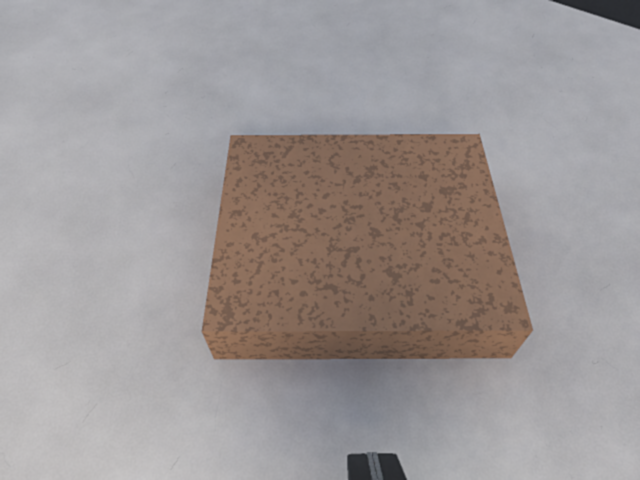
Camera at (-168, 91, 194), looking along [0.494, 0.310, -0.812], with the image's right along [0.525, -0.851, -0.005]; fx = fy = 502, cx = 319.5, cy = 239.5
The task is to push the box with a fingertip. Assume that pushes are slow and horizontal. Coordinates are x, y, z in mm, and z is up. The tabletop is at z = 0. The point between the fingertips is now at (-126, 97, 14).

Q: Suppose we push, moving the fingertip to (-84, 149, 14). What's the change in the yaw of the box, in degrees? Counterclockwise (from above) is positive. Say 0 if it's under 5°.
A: -11
